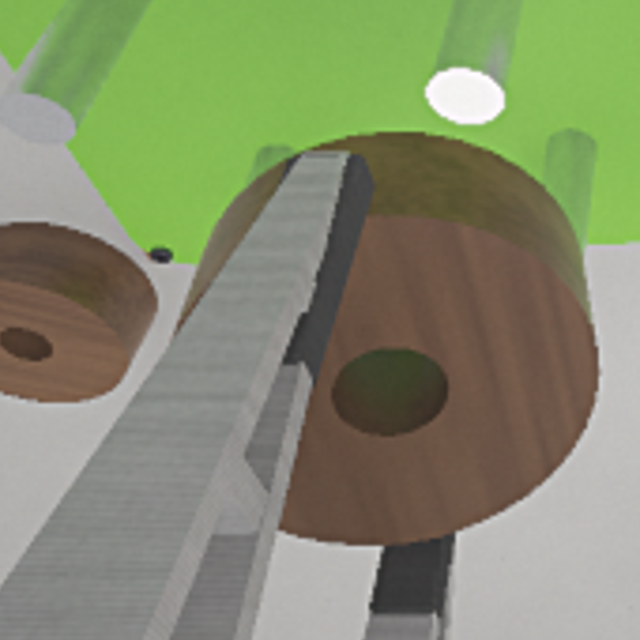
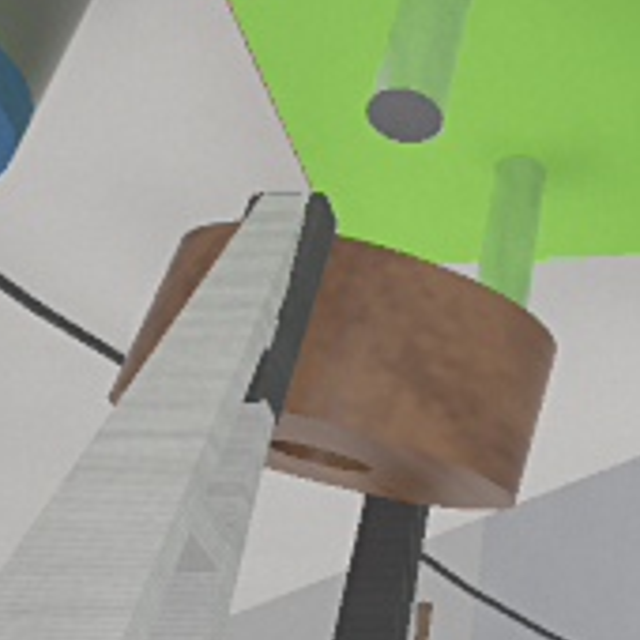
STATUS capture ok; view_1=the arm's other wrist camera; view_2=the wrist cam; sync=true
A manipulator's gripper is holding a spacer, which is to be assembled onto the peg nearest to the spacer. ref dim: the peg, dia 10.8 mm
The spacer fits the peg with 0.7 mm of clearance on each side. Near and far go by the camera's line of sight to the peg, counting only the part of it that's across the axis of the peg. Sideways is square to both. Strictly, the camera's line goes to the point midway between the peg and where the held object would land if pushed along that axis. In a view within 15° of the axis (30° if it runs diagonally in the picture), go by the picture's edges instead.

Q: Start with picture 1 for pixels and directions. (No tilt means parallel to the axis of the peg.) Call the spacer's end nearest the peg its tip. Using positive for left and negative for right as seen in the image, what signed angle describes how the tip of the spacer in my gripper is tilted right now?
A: 5.7°
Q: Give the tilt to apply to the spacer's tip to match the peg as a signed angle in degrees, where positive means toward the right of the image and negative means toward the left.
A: +5.7°
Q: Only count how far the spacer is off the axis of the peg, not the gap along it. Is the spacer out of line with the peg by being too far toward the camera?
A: No
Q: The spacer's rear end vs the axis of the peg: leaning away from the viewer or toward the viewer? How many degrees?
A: Toward, 20.2°
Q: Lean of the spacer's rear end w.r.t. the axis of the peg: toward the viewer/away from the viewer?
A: Toward
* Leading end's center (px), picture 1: (399, 292)
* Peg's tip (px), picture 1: (465, 97)
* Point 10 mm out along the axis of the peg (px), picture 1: (453, 147)
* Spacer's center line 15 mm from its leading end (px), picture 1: (392, 373)
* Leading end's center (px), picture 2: (373, 303)
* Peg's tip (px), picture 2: (404, 116)
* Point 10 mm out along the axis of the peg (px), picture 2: (391, 167)
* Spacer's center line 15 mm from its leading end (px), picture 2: (328, 427)
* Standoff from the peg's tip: 34 mm
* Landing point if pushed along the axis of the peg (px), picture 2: (422, 112)
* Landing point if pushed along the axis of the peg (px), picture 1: (448, 101)
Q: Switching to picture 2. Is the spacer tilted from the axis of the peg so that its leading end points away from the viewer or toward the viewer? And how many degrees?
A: Toward, 20.3°
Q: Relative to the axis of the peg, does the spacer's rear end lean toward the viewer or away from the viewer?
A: Away
